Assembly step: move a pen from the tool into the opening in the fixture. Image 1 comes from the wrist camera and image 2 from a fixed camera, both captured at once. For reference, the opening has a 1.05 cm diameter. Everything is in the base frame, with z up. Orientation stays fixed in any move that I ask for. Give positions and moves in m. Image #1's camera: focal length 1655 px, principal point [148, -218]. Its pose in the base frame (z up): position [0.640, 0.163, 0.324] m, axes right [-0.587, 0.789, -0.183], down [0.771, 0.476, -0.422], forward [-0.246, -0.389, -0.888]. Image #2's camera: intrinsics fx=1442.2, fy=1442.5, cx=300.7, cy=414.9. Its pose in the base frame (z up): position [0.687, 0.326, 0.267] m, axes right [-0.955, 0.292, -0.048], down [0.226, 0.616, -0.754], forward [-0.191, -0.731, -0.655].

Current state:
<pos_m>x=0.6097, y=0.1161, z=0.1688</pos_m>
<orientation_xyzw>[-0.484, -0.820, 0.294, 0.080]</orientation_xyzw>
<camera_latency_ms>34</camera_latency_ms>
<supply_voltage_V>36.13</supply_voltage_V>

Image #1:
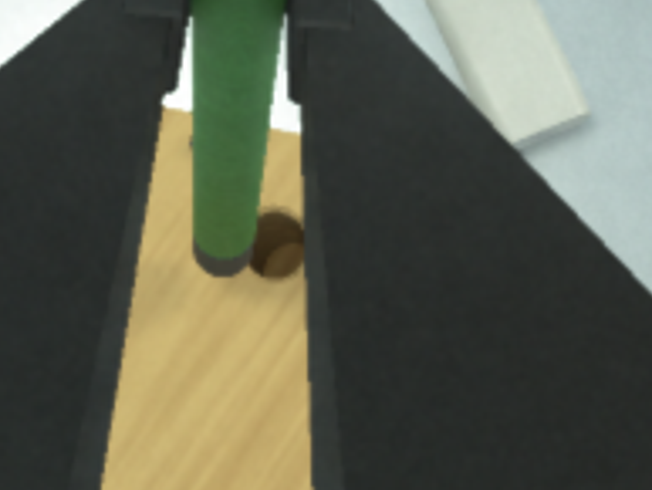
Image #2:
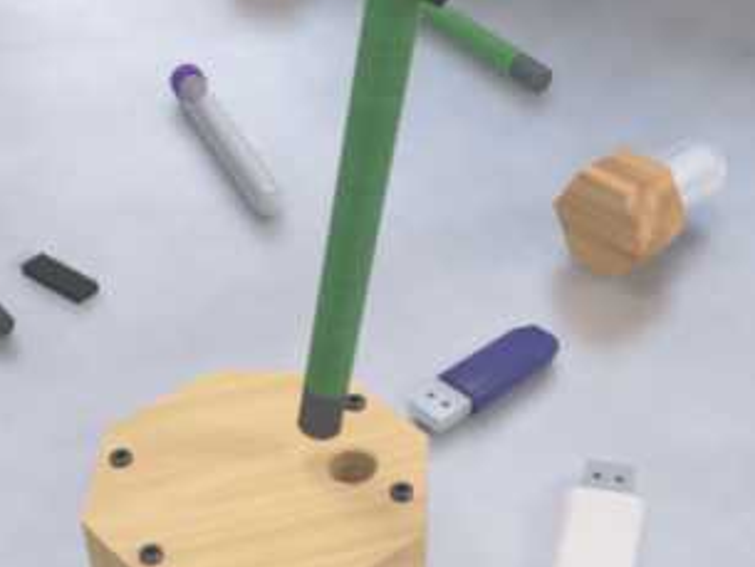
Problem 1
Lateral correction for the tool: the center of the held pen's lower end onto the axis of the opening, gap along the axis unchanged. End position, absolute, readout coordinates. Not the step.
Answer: x=0.6041, y=0.1206, z=0.1688
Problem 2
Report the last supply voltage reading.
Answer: 36.13 V
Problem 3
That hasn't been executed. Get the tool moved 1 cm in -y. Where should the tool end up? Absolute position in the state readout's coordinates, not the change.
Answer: x=0.6097, y=0.1061, z=0.1688
